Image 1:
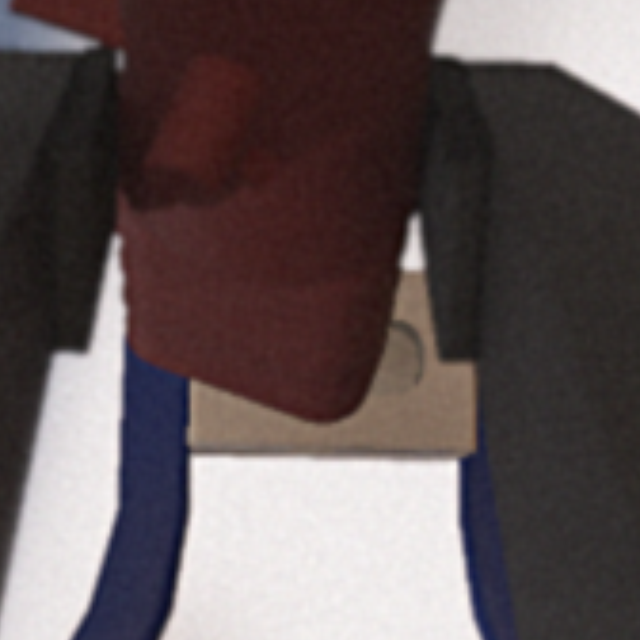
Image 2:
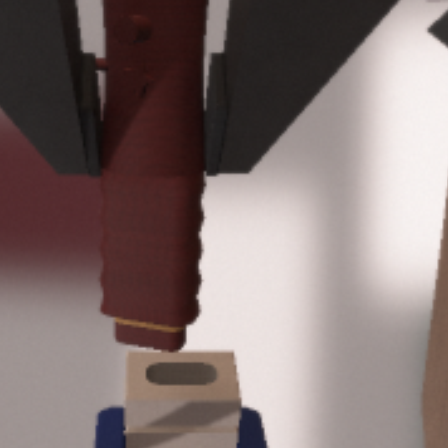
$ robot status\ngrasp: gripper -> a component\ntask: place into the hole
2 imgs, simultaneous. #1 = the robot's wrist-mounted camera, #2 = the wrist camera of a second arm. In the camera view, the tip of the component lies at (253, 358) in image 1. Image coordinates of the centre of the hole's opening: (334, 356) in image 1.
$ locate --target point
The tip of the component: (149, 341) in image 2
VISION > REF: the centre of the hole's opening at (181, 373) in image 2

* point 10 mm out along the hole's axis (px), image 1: (339, 343)
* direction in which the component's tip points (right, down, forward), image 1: [-0.02, 0.43, 0.90]
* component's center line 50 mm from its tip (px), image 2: (153, 86)
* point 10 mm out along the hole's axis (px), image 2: (182, 337)
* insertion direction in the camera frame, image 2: [0.00, 0.83, 0.55]
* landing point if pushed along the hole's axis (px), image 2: (149, 378)
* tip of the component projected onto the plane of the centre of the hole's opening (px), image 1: (252, 370)
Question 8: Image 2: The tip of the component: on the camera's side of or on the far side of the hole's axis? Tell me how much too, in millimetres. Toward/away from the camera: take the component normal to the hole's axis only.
camera's side, 1.6 mm
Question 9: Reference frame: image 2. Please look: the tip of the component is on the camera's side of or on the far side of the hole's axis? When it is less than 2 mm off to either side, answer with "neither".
neither
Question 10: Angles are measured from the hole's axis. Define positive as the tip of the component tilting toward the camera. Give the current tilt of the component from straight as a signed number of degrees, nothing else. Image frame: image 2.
15
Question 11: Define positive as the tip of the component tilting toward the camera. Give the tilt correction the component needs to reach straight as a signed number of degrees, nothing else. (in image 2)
-15
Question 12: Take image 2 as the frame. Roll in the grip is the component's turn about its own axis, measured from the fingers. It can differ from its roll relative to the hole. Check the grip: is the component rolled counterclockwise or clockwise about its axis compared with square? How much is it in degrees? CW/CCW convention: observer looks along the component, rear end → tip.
clockwise, 19°
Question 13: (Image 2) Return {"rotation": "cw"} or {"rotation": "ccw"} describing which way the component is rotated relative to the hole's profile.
{"rotation": "cw"}
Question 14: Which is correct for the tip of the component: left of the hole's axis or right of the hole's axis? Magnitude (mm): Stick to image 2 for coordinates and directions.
left, 6.6 mm
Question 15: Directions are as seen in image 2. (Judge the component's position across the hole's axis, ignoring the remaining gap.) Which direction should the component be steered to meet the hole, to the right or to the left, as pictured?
It should be steered to the right.
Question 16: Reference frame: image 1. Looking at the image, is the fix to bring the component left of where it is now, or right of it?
The fix is to bring it right.
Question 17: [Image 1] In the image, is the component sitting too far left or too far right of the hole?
Left
